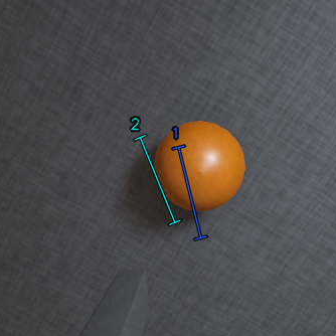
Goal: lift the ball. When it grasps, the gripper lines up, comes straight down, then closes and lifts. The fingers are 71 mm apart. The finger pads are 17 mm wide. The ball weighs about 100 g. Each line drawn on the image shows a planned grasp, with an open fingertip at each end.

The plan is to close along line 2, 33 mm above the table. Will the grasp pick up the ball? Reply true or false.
false
